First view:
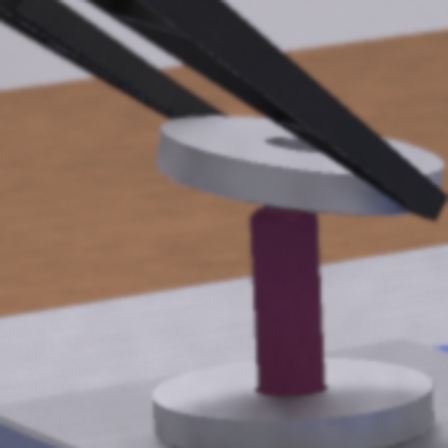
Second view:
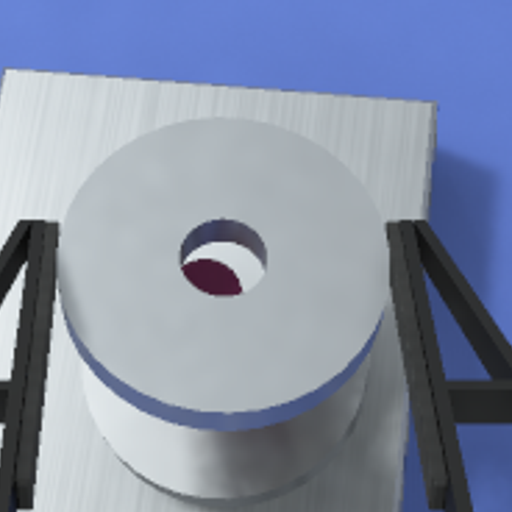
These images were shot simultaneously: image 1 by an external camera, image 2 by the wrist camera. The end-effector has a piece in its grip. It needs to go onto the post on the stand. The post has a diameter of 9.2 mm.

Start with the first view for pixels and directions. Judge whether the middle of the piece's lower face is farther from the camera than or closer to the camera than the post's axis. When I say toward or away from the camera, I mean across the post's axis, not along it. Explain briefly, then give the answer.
The first view: bottom at [296, 184], post at [283, 208]
The second view: bottom at [222, 279], post at [202, 292]
Let g be the gap along the axis, d the offset away from the first view's camera, and s the offset to the right in the first view
s ≈ 1.9 mm
In the first view it looks 3.1 mm out along the axis: 0.98 g + 0.18 d = 3.1
In the second view it looks 0.7 mm out along the axis: 0.34 g + 0.77 d + 0.54 s = 0.7
Solving: g = 3.5 mm, d = -2.0 mm
=> closer
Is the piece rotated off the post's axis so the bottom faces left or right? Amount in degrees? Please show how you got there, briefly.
Bottom at [296, 184]
10 mm back along its center line: [306, 111]
If it were straight, that would be at [292, 111]
The difference has a component of 13.8 px right
At about 7.59 px/mm, that's 13.8 / 7.59 = 1.8 mm
Its upper end leans asin(1.8 / 10) = 10° that way, so its bottom points left
=> left, 10°
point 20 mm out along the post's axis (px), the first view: [276, 61]
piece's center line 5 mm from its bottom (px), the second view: [223, 258]
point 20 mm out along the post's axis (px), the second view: [182, 231]
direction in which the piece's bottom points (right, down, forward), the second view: [0.00, 0.53, 0.85]
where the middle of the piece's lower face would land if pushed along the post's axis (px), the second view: [225, 289]
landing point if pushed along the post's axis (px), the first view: [297, 210]
